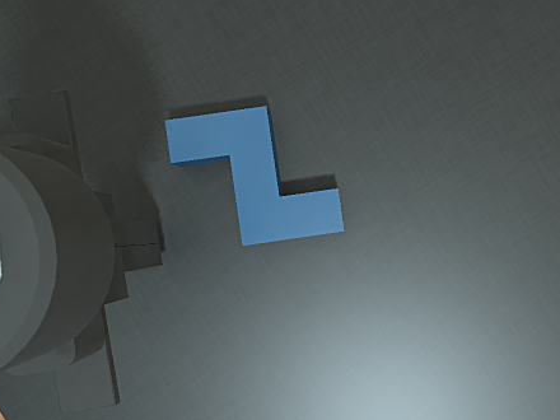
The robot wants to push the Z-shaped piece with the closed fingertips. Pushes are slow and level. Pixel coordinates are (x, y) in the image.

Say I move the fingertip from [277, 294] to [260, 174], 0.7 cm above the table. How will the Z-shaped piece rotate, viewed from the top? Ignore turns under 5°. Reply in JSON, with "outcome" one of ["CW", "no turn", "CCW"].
{"outcome": "no turn"}
